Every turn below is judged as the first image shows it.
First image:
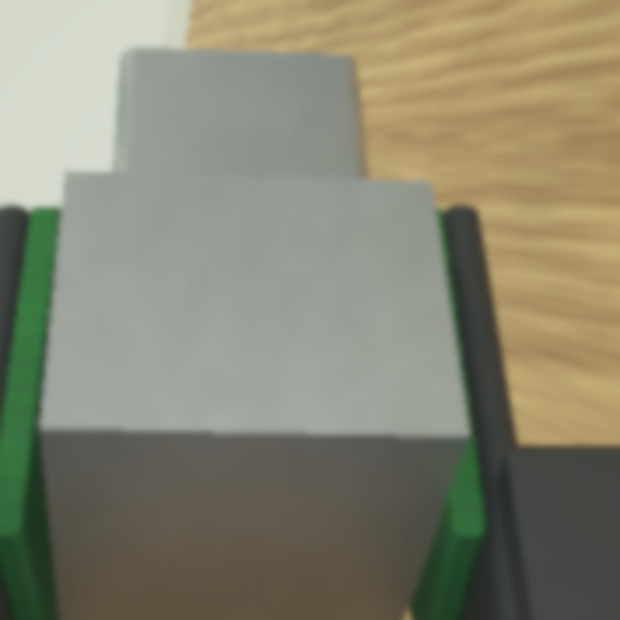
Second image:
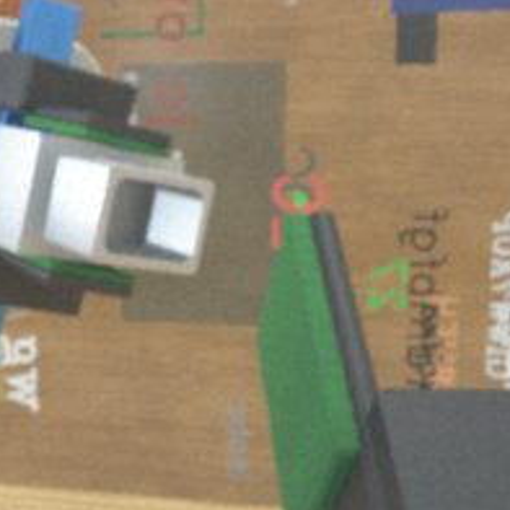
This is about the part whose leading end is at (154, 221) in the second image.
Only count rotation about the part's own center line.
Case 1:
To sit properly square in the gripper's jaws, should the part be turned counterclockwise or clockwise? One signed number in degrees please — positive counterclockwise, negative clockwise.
3
